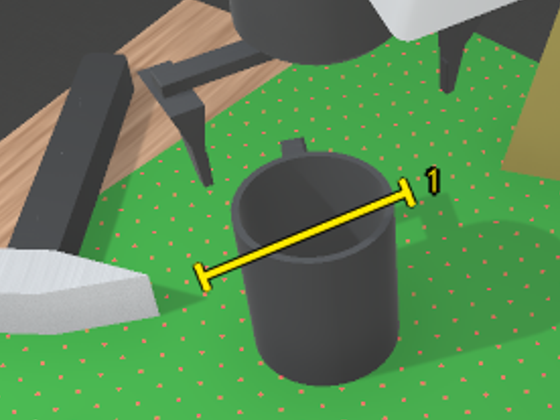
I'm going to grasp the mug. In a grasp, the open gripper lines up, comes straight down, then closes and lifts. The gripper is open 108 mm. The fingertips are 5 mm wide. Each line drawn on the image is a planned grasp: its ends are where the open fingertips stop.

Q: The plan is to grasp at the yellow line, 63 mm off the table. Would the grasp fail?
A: No.
